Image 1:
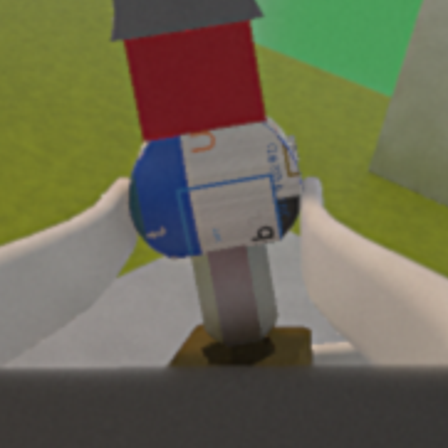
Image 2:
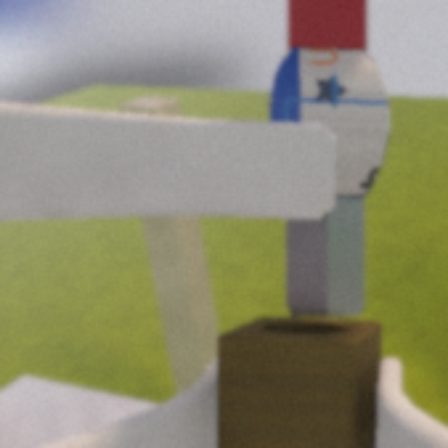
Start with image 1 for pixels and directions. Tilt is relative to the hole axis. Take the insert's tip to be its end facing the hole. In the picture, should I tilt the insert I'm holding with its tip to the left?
Yes
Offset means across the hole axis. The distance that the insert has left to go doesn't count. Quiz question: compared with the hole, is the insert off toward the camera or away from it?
Away from it
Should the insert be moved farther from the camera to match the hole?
No
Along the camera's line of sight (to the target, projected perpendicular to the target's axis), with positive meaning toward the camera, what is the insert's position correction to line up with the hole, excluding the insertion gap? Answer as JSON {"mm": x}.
{"mm": 3}
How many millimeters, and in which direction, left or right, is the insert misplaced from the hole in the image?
1 mm, right
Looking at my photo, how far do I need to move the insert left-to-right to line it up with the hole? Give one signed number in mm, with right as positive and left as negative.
-1 mm
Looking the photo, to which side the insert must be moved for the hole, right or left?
Left
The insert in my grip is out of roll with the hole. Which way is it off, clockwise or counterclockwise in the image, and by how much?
Counterclockwise, by 16.6°.
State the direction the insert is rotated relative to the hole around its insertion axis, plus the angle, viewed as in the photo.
counterclockwise, 16.6°
